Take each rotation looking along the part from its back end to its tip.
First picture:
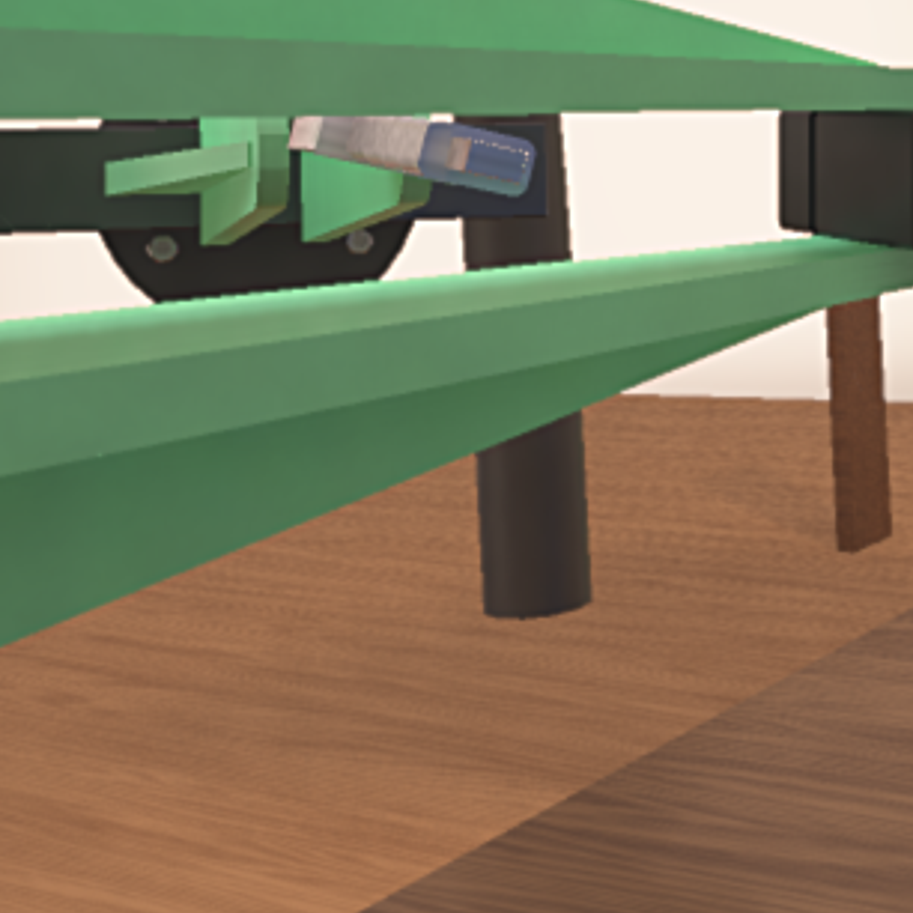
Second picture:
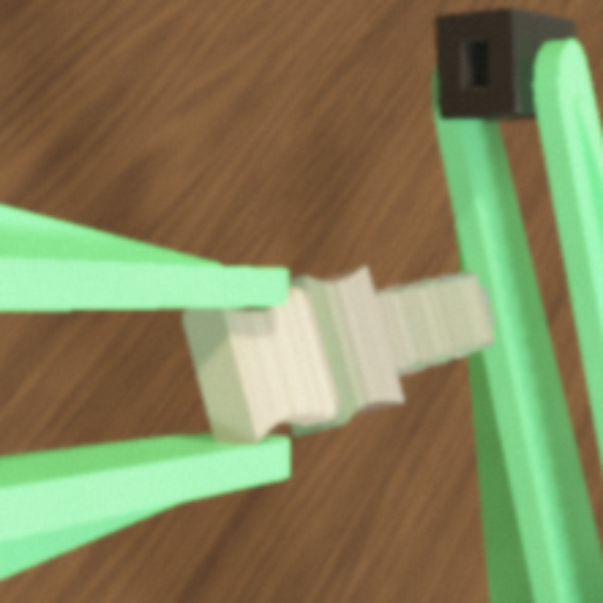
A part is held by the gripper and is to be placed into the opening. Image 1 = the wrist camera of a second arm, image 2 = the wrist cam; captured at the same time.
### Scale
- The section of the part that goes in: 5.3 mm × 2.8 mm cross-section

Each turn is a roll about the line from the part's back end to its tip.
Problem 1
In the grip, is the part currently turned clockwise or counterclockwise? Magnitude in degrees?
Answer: Counterclockwise, 14 degrees
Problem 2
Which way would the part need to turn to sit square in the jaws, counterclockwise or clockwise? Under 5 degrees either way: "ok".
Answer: Clockwise
